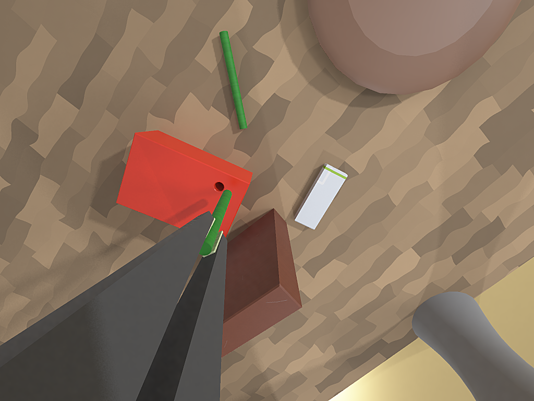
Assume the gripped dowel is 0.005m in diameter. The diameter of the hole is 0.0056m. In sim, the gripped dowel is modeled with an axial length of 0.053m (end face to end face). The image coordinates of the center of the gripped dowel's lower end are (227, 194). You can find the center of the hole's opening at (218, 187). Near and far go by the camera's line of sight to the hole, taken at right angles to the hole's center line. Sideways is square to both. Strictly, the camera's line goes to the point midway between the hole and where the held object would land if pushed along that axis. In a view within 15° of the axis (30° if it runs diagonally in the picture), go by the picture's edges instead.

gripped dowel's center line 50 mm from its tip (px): (206, 243)
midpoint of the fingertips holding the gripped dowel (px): (213, 227)
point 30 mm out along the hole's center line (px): (206, 204)
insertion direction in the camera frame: [0.00, -0.32, 0.95]
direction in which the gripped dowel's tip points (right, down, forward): [-0.01, -0.36, 0.93]
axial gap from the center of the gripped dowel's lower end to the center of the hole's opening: 11.5 mm
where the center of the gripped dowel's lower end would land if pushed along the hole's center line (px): (230, 188)
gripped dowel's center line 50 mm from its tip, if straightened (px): (203, 238)
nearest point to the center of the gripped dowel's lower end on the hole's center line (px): (214, 192)
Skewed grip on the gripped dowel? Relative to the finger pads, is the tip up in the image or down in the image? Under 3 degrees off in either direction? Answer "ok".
ok
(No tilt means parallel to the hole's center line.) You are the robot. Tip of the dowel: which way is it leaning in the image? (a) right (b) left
b
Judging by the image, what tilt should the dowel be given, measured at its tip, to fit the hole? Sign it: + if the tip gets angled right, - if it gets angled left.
2°
